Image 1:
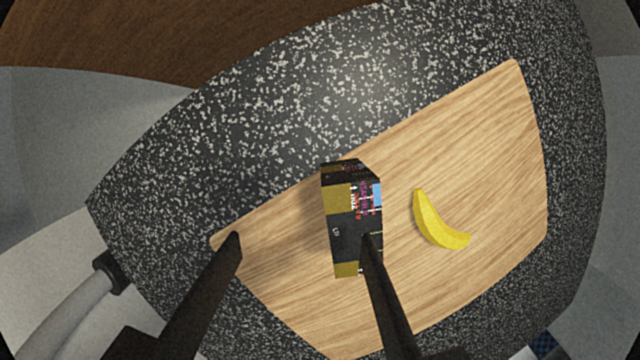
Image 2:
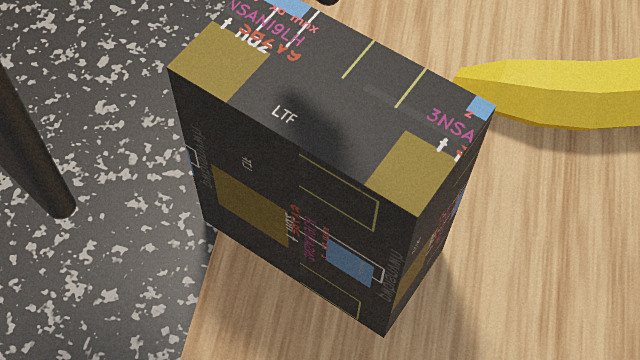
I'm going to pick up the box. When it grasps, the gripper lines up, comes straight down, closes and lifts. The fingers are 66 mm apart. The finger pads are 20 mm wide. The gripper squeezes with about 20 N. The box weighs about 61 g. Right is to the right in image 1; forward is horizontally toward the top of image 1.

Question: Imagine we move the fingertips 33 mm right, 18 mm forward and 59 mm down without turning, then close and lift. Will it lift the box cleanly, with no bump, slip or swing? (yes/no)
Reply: yes

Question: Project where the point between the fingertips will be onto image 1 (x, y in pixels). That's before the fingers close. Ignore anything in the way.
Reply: (347, 186)

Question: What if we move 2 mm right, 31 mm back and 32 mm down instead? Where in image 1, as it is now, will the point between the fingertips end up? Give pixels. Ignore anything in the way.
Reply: (307, 260)

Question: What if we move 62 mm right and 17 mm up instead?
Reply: (422, 261)

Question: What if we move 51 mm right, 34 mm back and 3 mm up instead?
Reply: (384, 292)
